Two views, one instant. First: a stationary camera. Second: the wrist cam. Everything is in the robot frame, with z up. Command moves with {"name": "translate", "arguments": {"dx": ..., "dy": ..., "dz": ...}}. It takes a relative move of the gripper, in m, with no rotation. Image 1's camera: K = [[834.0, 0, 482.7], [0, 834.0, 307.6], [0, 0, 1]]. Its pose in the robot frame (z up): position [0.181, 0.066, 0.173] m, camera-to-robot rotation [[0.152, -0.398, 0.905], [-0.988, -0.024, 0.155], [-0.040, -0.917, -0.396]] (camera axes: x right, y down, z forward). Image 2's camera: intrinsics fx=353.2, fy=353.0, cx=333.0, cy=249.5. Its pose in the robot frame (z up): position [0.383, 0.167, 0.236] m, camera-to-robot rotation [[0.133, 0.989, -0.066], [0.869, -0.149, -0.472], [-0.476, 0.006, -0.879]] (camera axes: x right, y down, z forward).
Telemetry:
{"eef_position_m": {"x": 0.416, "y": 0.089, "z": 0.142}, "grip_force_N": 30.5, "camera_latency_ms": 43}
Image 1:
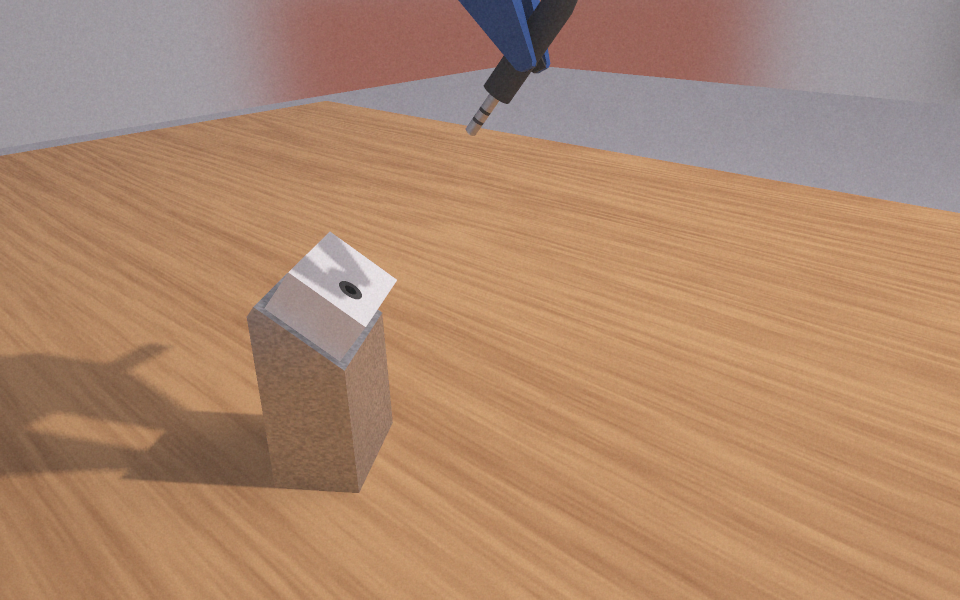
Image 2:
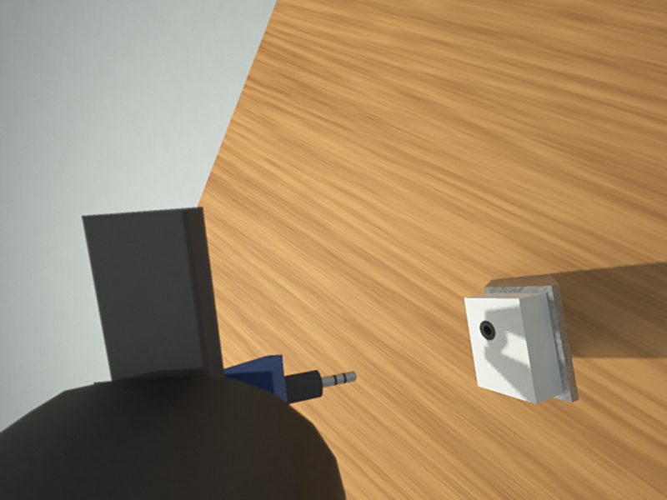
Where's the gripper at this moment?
{"x": 0.416, "y": 0.089, "z": 0.142}

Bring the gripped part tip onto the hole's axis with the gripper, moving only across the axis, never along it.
{"name": "translate", "arguments": {"dx": -0.004, "dy": 0.001, "dz": 0.001}}

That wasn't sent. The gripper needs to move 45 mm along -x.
{"name": "translate", "arguments": {"dx": -0.045, "dy": 0.000, "dz": 0.000}}
